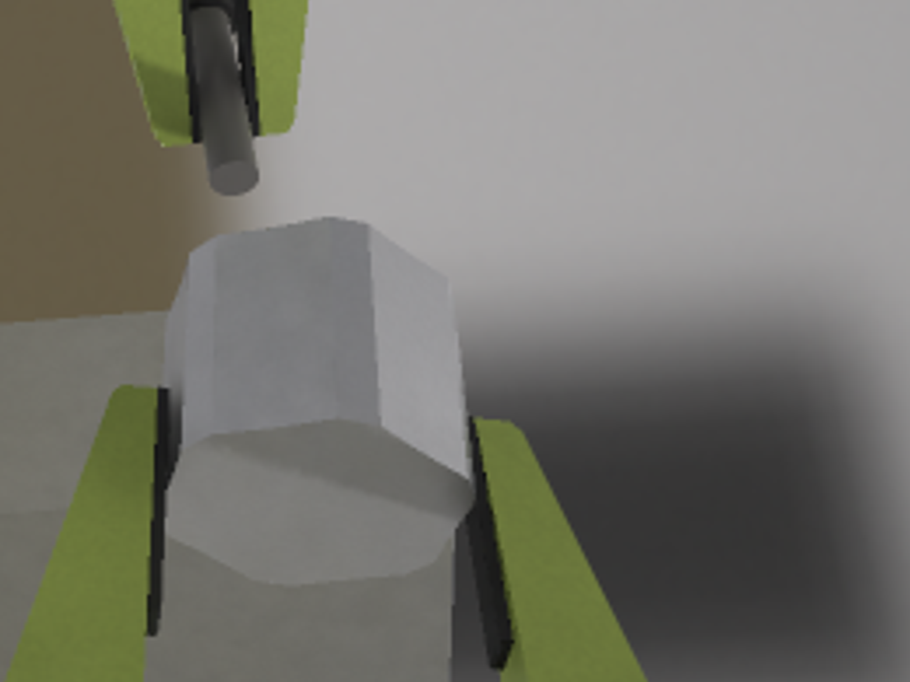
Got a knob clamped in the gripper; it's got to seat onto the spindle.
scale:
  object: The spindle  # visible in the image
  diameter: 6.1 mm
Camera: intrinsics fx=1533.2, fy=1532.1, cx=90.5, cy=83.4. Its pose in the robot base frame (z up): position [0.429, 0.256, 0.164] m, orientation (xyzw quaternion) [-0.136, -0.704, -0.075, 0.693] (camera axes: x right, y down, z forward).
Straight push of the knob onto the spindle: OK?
No. Swing the knob's back end 8° to the right, pivoting on its leading end. Shift the knob 5 mm to the left and 6 mm away from the viewer. Then guide it straight on.

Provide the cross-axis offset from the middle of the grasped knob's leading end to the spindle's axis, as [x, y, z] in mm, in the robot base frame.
[-2.8, 5.8, -4.4]

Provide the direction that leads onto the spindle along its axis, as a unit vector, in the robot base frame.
[-0.90, -0.44, -0.03]

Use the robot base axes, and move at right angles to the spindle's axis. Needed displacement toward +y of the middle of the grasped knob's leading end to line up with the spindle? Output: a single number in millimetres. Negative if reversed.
6
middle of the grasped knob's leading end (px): (307, 308)
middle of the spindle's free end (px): (234, 178)
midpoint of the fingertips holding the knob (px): (312, 414)
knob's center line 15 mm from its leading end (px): (310, 430)
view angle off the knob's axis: 52°
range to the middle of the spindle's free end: 18.4 cm
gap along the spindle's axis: 25 mm
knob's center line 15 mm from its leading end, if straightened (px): (332, 429)
